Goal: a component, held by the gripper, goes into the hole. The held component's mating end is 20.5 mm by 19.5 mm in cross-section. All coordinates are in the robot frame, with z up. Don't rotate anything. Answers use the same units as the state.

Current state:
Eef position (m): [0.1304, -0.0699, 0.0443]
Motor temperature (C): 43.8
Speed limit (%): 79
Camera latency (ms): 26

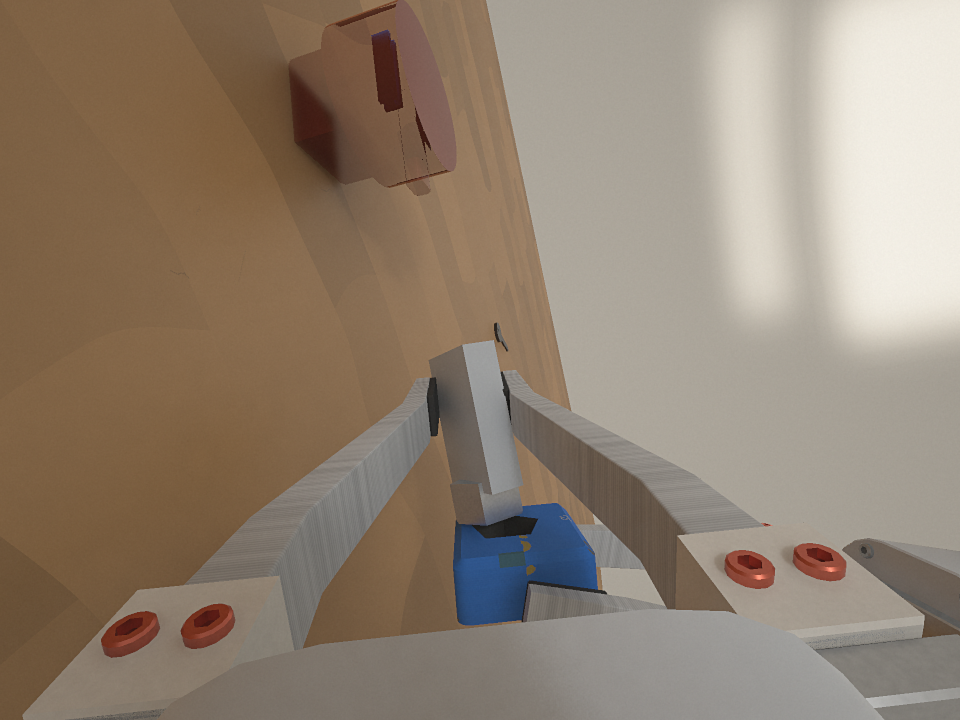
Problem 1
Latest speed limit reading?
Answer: 79%
